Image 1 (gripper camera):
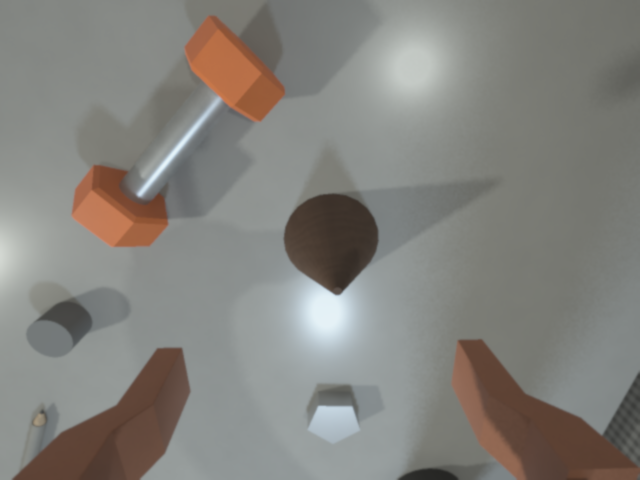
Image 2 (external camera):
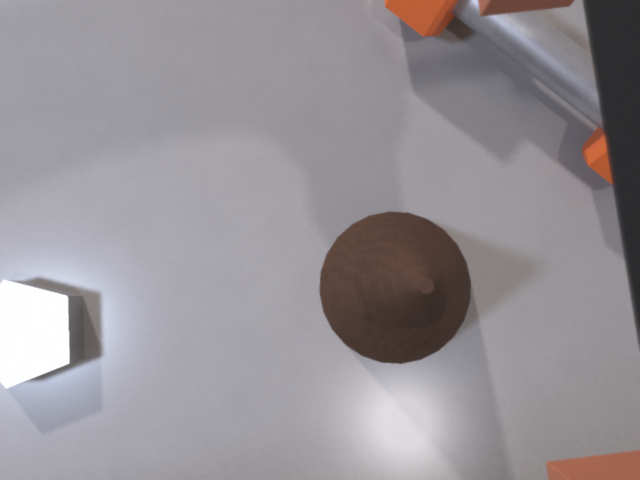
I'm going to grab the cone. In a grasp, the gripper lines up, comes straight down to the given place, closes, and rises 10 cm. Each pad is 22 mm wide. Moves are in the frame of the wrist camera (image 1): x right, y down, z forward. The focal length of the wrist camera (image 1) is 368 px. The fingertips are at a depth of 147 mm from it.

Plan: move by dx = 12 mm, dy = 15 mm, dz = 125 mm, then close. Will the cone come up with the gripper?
No.

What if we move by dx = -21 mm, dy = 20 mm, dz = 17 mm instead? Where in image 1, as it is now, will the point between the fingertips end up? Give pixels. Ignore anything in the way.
(273, 398)

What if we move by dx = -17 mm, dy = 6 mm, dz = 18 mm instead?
(282, 366)
